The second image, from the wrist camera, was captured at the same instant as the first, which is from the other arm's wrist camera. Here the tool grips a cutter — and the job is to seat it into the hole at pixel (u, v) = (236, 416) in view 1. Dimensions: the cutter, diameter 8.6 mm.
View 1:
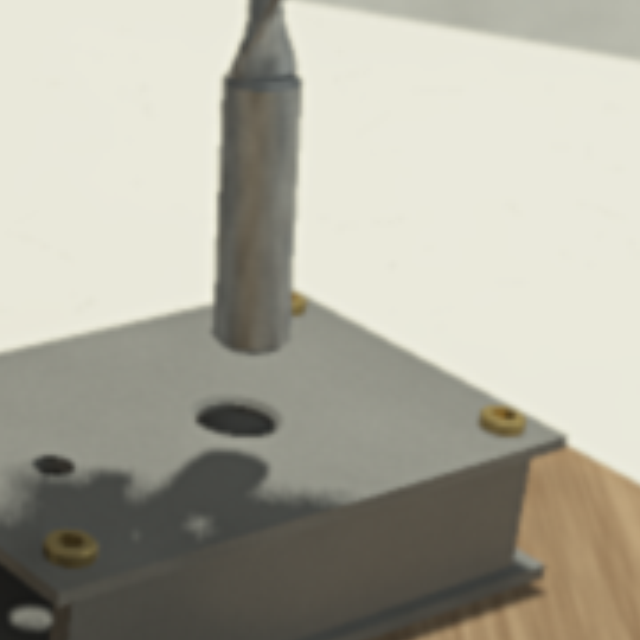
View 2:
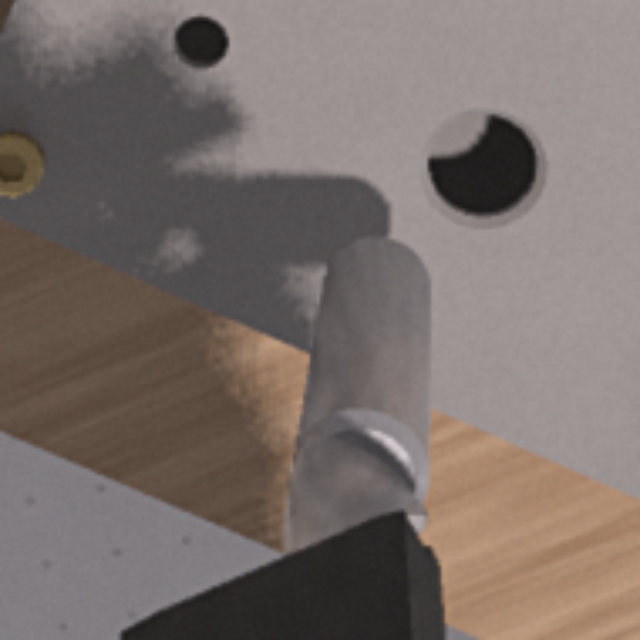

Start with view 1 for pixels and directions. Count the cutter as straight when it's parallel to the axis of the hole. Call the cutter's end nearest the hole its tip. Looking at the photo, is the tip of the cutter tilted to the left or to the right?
To the right.

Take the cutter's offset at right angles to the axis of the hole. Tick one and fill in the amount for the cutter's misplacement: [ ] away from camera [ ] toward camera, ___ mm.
Toward camera, 9.9 mm

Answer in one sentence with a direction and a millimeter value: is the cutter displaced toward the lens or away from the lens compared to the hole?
It is displaced 9.9 mm toward the lens.

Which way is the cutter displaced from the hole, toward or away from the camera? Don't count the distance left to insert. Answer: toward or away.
toward
